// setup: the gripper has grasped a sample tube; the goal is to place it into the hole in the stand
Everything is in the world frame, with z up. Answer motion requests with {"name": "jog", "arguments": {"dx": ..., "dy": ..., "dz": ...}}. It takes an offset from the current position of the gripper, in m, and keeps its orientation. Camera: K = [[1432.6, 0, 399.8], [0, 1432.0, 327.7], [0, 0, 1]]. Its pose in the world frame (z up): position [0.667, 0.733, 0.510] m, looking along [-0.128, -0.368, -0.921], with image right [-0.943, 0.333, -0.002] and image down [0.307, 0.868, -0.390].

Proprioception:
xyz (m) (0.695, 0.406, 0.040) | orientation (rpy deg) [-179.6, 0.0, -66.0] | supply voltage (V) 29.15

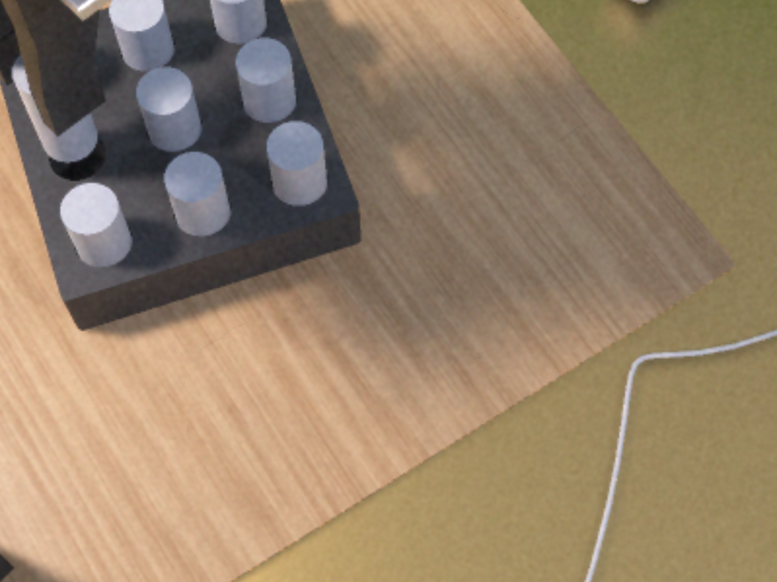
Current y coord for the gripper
0.406 m

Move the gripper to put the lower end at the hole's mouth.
{"name": "jog", "arguments": {"dx": 0.000, "dy": 0.000, "dz": -0.013}}
